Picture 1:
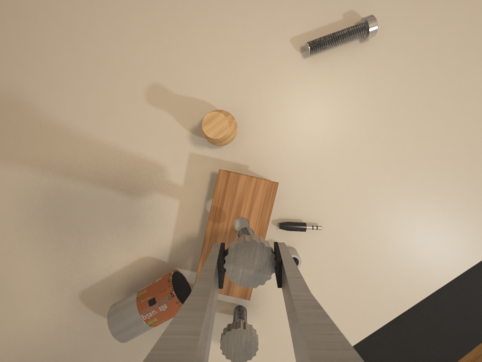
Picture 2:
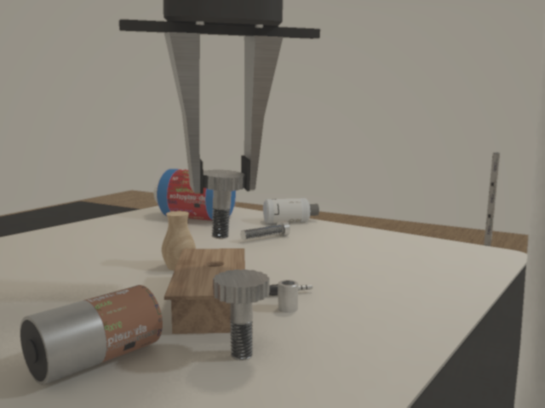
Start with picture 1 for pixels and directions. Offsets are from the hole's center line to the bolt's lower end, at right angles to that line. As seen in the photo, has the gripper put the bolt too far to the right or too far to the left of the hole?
It has put it too far to the right.
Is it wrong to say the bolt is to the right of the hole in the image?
No
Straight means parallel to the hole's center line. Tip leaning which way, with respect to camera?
Toward the camera.
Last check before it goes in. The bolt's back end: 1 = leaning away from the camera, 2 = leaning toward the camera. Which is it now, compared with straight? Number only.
1
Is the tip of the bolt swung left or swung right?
It's swung left.
